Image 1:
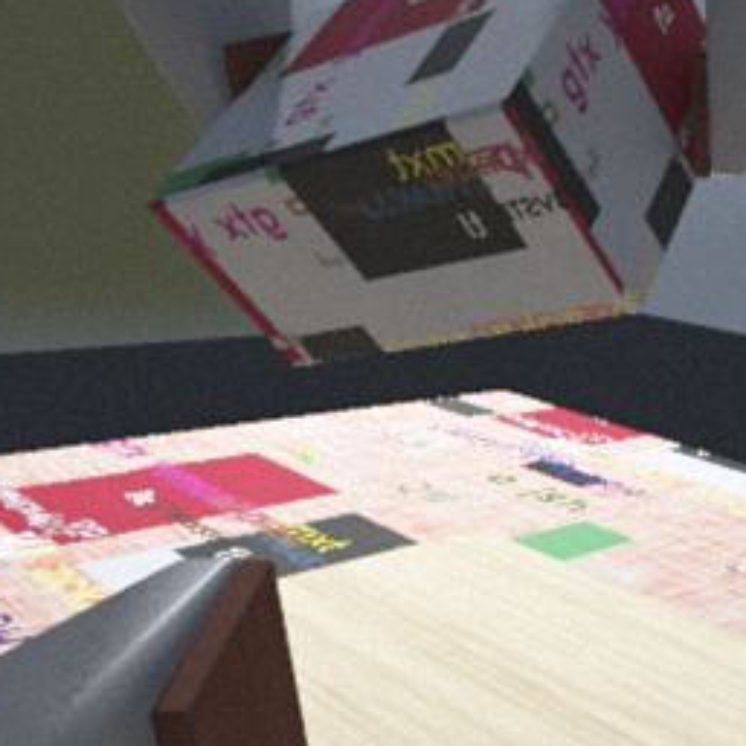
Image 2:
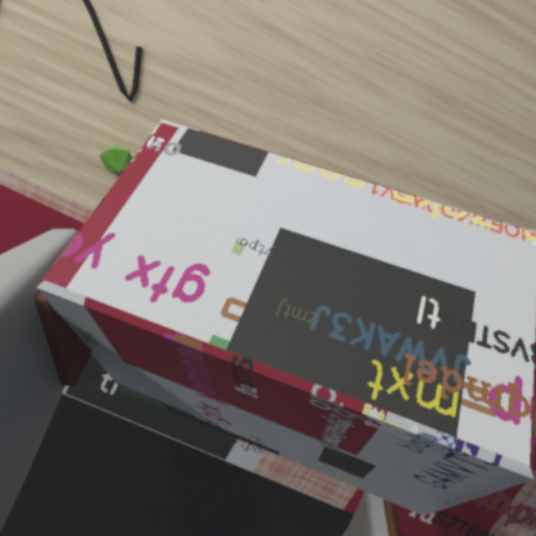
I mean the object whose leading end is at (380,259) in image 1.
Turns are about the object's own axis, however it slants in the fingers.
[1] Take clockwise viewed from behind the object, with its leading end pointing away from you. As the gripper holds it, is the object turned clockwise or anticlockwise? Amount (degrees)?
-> clockwise, 19.2°
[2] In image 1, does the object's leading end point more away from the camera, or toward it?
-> toward
